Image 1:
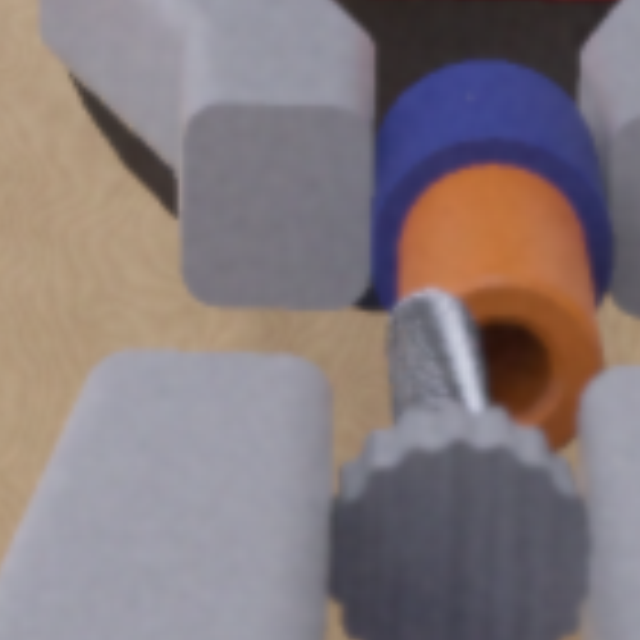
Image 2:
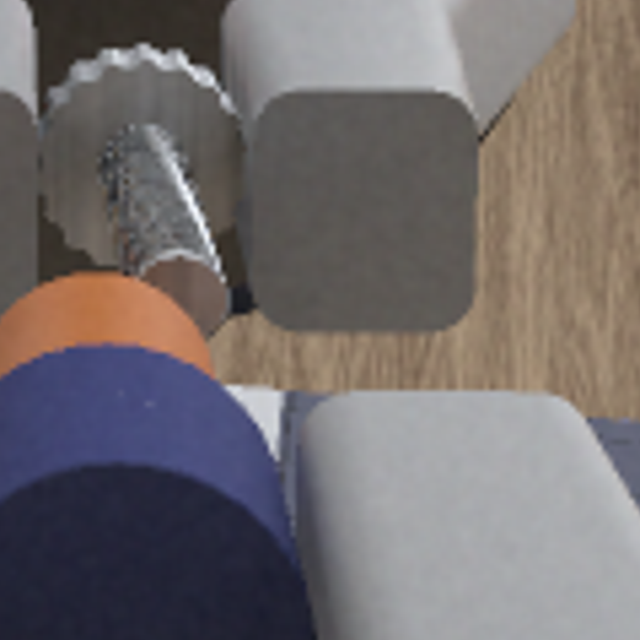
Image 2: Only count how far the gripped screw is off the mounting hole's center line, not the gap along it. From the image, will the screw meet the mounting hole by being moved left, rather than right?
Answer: Yes

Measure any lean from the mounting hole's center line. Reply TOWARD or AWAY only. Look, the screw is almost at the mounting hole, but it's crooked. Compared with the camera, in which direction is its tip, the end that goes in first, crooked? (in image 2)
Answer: AWAY

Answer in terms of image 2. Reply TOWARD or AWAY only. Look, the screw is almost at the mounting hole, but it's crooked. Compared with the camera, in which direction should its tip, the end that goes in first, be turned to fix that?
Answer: TOWARD

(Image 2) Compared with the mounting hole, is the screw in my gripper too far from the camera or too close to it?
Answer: It's too close to the camera.

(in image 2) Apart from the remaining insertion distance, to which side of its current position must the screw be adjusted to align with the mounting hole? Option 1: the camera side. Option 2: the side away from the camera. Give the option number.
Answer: 2

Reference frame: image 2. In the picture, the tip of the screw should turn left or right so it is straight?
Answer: left
